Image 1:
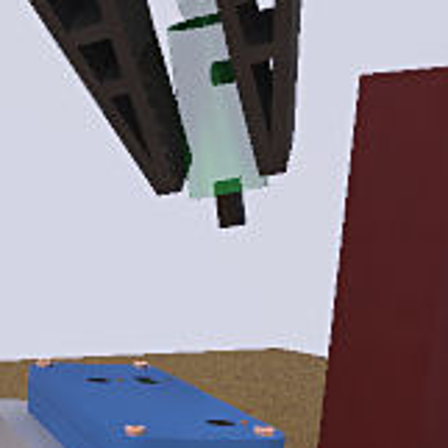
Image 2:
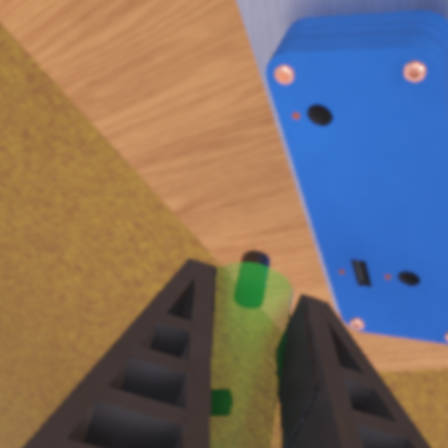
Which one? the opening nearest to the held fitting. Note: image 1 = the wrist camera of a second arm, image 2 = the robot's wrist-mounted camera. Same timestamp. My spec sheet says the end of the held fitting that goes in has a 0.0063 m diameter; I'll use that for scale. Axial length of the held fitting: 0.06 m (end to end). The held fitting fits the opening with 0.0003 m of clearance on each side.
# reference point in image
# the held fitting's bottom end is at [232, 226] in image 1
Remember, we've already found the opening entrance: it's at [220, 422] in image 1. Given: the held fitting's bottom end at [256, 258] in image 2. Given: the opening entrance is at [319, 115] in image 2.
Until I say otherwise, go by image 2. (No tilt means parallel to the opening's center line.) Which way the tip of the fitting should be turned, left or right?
It should be turned to the right.
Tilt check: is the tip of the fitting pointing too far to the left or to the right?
left
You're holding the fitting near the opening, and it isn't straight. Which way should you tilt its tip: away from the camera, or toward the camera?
toward
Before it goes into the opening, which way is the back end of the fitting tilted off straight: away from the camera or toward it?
The back end is tilted 3° toward the camera.
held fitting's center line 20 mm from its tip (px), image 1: [221, 139]
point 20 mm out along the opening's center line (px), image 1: [227, 341]
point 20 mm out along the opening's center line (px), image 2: [292, 171]
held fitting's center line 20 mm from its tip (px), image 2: [241, 337]
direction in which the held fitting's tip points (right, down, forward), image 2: [0.18, -0.83, 0.54]
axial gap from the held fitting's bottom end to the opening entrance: 46.9 mm
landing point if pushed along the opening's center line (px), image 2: [325, 115]
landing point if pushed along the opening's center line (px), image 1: [214, 422]
